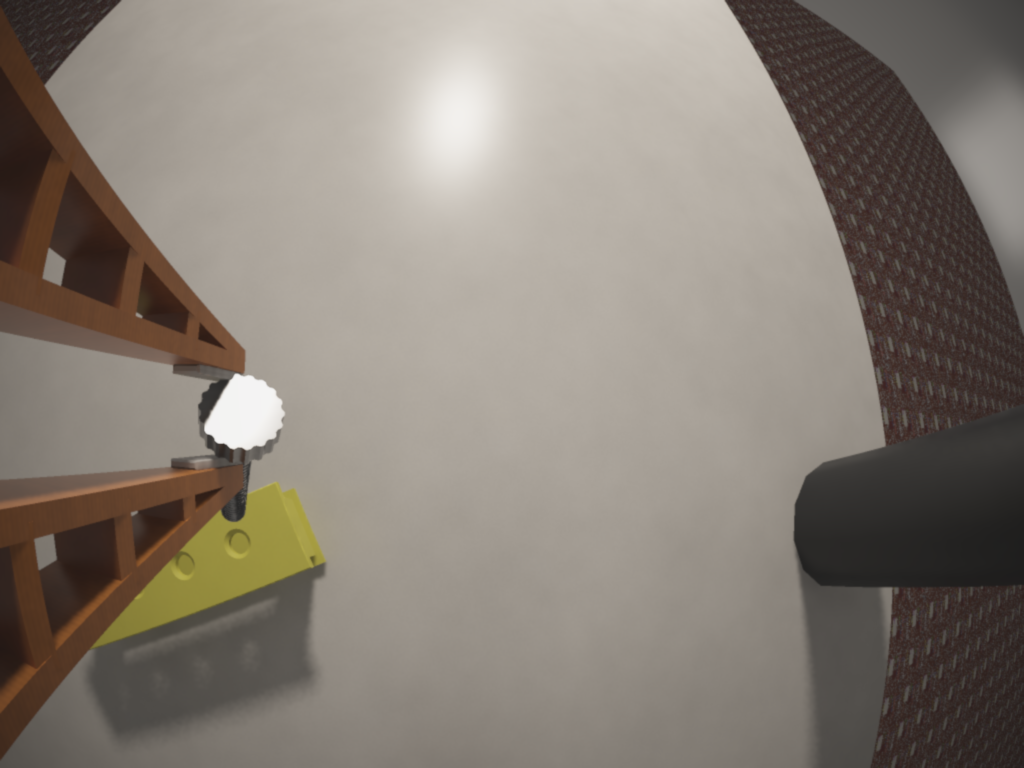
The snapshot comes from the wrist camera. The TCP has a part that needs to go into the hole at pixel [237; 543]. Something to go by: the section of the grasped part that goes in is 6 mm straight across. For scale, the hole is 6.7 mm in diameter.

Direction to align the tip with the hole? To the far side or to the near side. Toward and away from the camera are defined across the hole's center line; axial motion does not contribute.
Far side

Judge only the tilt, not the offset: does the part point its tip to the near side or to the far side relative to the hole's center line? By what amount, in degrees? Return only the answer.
Far side, 23 degrees

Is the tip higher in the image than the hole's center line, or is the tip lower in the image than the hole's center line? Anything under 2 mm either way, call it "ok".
Higher
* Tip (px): (233, 510)
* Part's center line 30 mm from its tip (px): (238, 439)
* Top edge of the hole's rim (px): (236, 532)
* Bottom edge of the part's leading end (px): (233, 522)
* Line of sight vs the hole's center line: 20 degrees
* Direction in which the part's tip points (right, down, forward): [-0.50, 0.62, 0.61]
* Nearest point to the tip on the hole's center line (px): (180, 547)
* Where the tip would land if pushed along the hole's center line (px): (277, 515)
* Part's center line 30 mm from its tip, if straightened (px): (173, 502)
